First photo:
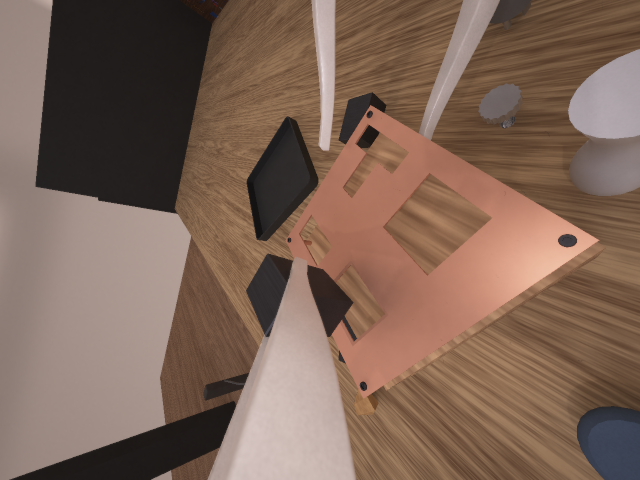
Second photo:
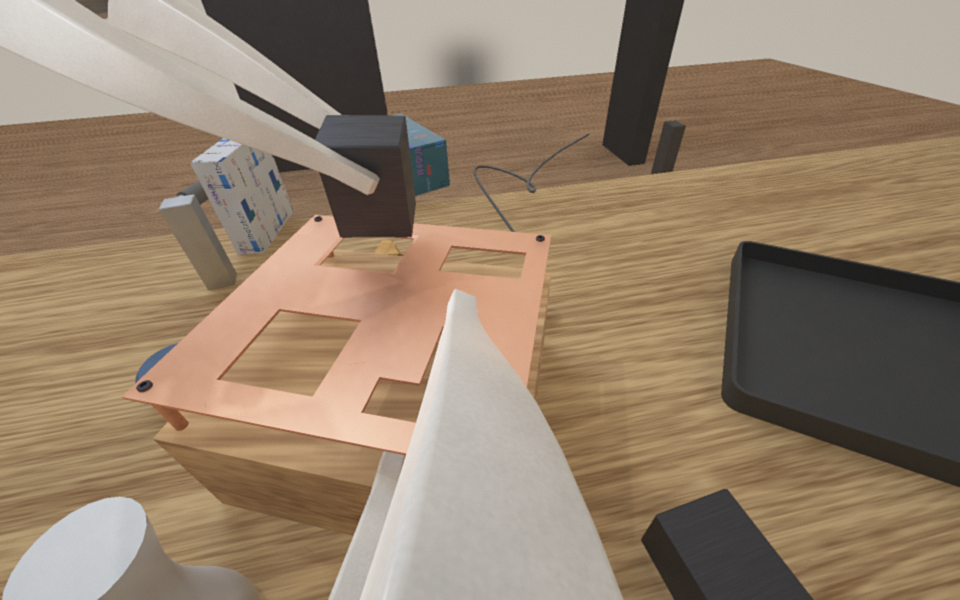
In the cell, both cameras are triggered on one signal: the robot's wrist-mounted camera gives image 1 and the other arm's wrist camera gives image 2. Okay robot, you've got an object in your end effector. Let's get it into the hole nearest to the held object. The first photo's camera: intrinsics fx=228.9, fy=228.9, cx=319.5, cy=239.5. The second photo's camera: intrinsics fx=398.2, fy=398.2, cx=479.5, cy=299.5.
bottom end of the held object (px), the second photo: (379, 221)
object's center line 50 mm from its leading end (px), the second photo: (360, 130)
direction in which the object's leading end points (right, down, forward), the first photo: [0.69, 0.28, 0.66]

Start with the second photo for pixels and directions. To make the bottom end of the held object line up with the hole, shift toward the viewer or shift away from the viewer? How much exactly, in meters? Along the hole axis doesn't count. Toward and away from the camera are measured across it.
toward, 0.0026 m

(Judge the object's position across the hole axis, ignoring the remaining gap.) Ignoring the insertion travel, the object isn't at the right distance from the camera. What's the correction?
Bring it closer to the camera.
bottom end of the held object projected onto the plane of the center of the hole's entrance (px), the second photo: (385, 244)
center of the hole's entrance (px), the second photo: (368, 249)

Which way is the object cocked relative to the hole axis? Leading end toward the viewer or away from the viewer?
away

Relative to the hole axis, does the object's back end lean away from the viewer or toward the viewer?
toward
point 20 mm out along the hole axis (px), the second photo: (360, 217)
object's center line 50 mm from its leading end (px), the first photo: (266, 291)
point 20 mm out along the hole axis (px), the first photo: (331, 303)
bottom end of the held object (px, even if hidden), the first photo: (327, 301)

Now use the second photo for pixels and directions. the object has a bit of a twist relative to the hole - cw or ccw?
ccw

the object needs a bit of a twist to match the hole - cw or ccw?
cw
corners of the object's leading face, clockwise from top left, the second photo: (351, 205), (414, 205), (410, 237), (342, 237)

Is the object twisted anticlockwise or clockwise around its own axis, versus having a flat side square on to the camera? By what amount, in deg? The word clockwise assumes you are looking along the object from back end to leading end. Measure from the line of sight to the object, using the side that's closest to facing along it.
clockwise, 14.5 deg
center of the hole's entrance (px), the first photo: (351, 301)

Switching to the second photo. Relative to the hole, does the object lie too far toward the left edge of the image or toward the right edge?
It lies too far toward the right edge.

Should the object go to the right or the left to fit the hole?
It should go to the left.
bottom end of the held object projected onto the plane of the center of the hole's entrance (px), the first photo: (341, 299)
